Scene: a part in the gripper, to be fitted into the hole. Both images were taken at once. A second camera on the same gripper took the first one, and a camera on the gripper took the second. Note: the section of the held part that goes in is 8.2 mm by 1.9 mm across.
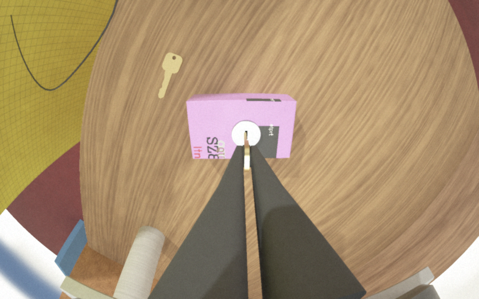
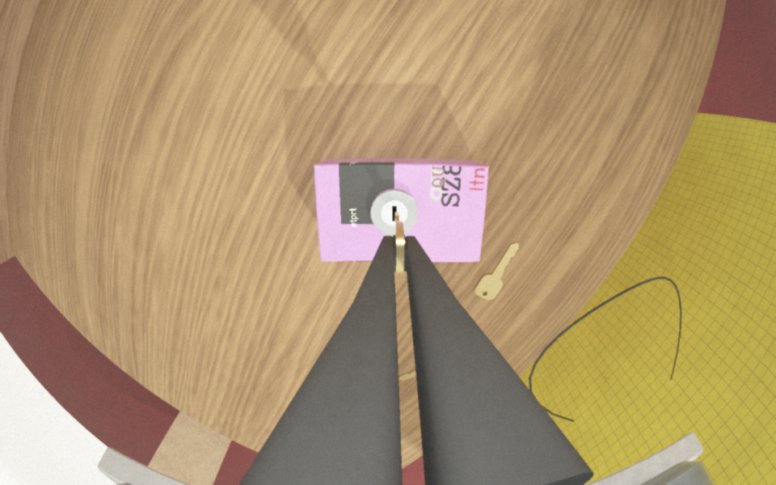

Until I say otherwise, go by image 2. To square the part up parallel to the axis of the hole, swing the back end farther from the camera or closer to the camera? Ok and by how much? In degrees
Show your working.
If it were straight, the part would be seen about 16° from end-on
It's seen about 19° from end-on
Its back end leans 19 - 16 = 3° farther from the camera, so its tip points closer to the camera
Answer: Closer, 3°

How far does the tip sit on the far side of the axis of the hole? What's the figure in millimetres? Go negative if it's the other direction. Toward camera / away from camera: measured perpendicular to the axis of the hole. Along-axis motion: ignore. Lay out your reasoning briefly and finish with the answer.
Image 2: tip at (396, 215), hole at (394, 213)
Image 1: tip at (244, 135), hole at (246, 135)
Let g be the gap along the axis, d the offset away from image 2's camera, and s the offset to the right in image 2
s ≈ 1.2 mm
In image 2 it looks 1.1 mm out along the axis: 0.27 g + 0.96 d - 0.01 s = 1.1
In image 1 it looks 0.4 mm out along the axis: 0.4 g - 0.91 d - 0.08 s = 0.4
Solving: g = 2.4 mm, d = 0.5 mm
Answer: 0.5
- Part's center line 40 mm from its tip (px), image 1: (246, 156)
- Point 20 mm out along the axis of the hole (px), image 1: (247, 145)
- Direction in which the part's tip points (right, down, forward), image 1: [0.00, -0.41, 0.91]
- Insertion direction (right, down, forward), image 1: [-0.02, -0.47, 0.88]
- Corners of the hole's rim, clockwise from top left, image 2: (392, 205), (396, 205), (396, 221), (392, 221)
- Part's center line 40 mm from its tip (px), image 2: (399, 248)
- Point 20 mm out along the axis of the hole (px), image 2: (394, 224)
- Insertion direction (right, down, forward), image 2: [0.02, -0.36, 0.93]
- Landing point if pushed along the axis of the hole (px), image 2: (396, 214)
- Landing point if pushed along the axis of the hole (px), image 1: (244, 134)
